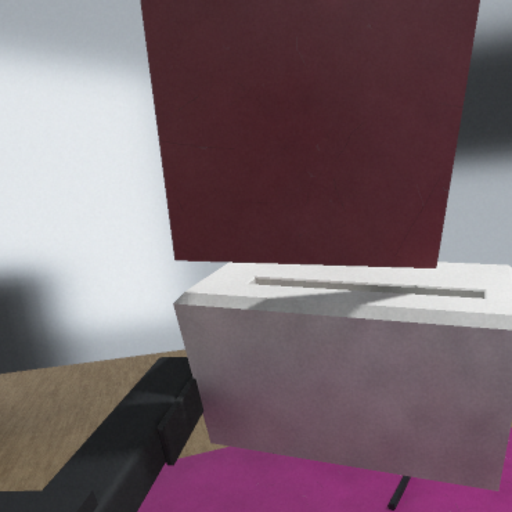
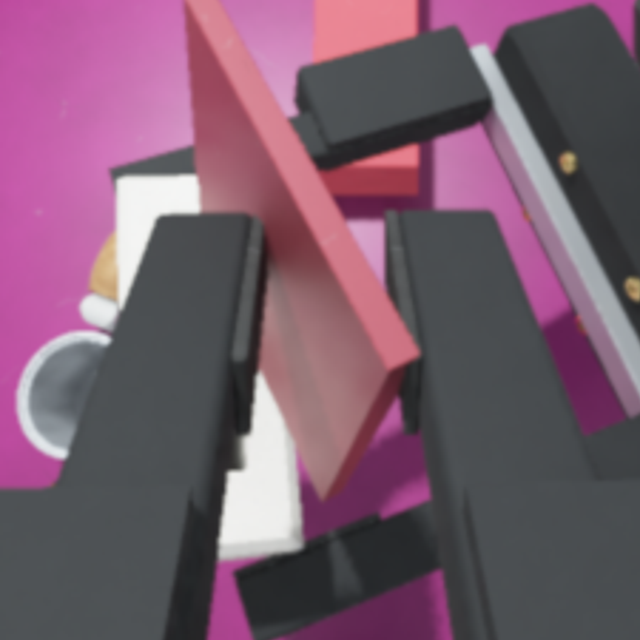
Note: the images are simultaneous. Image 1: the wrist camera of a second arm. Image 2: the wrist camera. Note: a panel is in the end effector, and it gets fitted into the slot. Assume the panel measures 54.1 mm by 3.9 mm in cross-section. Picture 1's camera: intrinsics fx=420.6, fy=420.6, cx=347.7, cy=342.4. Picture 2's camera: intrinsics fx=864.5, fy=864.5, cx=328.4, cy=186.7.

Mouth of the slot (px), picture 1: [359, 286]
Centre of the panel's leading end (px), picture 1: [310, 262]
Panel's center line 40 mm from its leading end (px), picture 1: [314, 30]
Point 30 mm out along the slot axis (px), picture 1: [354, 140]
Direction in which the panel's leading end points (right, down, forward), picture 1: [-0.06, 0.89, 0.46]
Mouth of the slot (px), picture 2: [227, 330]
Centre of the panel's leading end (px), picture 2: [267, 364]
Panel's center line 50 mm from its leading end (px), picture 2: [279, 253]
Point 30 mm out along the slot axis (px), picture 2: [238, 284]
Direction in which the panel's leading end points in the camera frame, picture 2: [-0.10, 0.49, 0.87]
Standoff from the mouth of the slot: 7 mm
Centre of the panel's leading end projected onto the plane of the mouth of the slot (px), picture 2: [263, 372]
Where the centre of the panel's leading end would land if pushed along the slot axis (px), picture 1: [313, 295]
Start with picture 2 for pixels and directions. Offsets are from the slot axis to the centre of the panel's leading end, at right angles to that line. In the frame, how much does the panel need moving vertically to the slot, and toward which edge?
8 mm, toward the top edge
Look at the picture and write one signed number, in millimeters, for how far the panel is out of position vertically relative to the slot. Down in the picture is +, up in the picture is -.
+8 mm
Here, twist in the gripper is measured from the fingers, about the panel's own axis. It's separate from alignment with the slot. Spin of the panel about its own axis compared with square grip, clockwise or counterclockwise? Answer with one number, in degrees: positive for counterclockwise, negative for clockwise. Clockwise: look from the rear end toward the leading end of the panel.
26.4
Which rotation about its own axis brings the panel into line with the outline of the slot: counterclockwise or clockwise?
Clockwise
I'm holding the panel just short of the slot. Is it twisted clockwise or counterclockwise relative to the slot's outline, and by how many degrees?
Counterclockwise, 20.3 degrees.
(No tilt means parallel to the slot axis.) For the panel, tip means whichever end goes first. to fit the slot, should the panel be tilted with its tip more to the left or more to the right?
left
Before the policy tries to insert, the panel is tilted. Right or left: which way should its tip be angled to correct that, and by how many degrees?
Left, 4.0 degrees
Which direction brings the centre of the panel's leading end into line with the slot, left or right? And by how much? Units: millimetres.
Left, 7 mm
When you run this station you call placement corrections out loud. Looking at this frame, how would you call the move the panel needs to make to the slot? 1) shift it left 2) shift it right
1
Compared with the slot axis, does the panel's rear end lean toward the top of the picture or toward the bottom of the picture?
Up
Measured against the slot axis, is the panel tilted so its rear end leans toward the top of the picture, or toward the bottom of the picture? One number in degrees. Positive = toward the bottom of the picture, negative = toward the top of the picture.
-4.8
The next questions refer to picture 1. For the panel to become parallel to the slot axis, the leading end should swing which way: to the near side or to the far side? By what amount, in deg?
Far side, 1.7°
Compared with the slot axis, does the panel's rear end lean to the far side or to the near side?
Far side
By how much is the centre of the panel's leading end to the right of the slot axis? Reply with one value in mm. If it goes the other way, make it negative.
-11
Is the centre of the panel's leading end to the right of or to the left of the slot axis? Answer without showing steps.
Left
